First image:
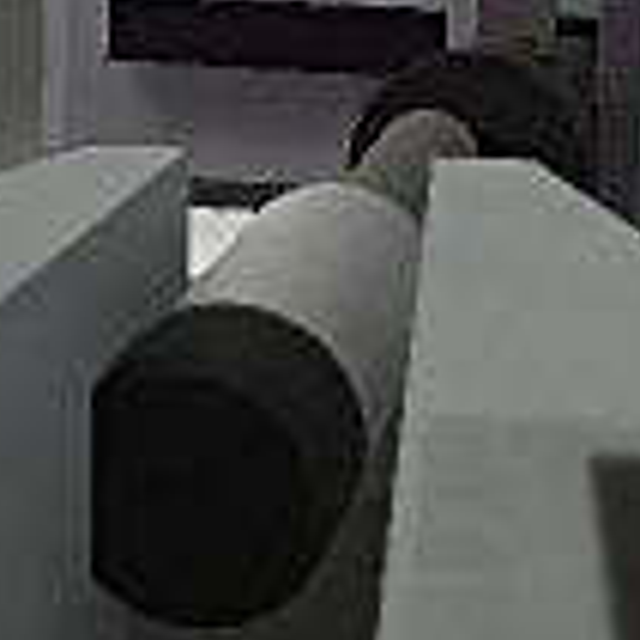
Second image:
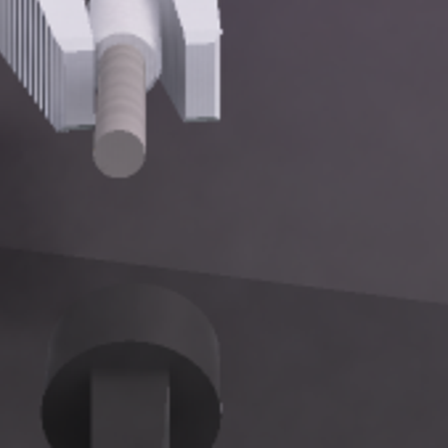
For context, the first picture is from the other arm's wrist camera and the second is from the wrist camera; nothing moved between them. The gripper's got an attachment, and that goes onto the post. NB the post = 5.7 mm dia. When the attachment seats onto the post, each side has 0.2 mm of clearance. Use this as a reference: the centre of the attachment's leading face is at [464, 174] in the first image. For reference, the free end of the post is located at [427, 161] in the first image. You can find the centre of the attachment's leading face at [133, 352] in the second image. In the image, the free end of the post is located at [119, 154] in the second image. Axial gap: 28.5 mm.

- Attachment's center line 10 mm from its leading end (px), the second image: [130, 424]
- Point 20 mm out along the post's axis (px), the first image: [477, 92]
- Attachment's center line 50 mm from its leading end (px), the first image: [555, 112]
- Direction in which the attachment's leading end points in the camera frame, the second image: [0.00, -0.35, 0.94]
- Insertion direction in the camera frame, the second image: [-0.02, -0.24, 0.97]
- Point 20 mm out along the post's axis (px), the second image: [116, 240]

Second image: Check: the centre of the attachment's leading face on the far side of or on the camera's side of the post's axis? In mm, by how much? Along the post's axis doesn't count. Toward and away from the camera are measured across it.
Far side, 7 mm

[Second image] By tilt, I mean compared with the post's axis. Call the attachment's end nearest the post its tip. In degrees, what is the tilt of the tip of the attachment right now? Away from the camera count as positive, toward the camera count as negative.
-7°

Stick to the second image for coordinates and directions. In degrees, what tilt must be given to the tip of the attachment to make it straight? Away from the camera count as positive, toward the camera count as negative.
+7°
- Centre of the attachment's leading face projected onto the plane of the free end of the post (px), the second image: [135, 214]
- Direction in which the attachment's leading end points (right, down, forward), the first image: [-0.23, 0.14, -0.96]

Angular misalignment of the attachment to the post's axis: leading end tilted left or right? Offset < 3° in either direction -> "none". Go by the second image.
none
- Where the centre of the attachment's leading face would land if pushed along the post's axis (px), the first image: [392, 287]

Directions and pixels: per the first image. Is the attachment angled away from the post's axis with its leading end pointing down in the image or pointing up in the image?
Up

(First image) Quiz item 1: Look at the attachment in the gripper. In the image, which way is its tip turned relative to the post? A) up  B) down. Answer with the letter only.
A

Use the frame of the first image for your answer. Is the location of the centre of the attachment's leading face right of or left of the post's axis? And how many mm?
Left, 2 mm

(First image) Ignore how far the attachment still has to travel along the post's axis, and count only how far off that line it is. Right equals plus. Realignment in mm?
2 mm
